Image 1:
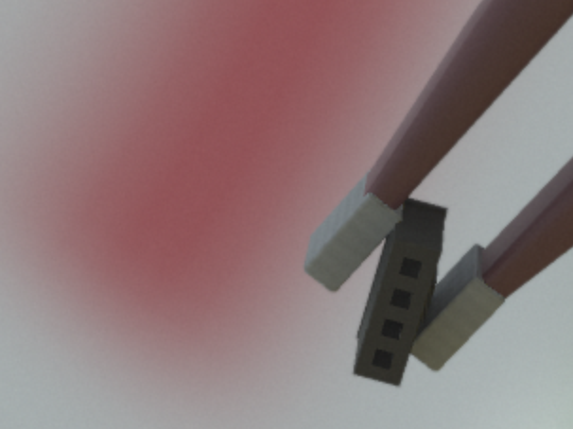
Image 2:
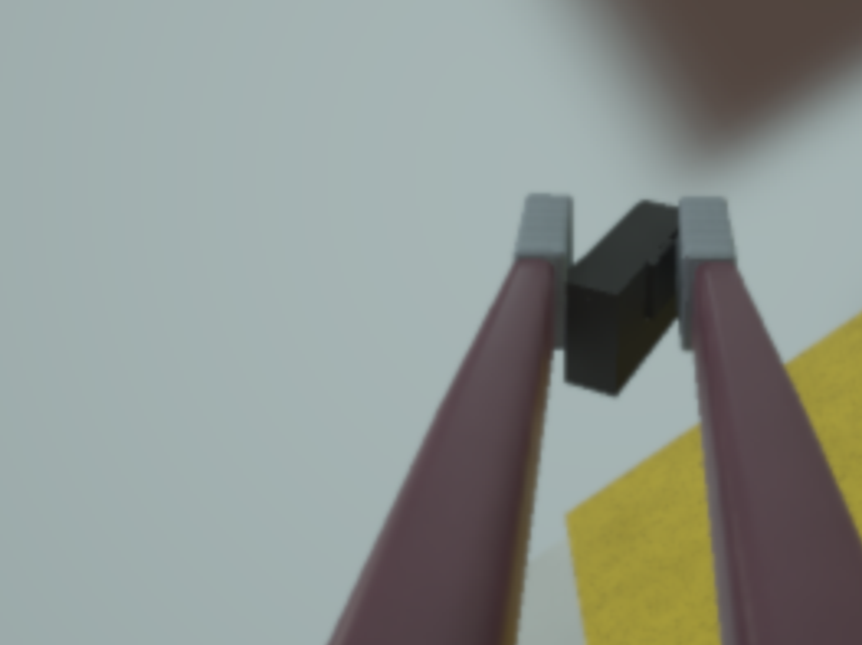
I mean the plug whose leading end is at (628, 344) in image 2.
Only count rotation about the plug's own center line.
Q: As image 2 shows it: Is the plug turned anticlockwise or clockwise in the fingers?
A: clockwise

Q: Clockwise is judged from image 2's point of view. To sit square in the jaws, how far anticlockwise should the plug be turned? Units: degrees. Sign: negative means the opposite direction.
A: 24

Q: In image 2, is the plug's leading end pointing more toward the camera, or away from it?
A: away

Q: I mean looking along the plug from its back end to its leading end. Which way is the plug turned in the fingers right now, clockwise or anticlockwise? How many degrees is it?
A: clockwise, 24°

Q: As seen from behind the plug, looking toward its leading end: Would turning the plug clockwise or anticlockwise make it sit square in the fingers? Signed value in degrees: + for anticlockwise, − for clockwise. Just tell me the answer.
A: 24
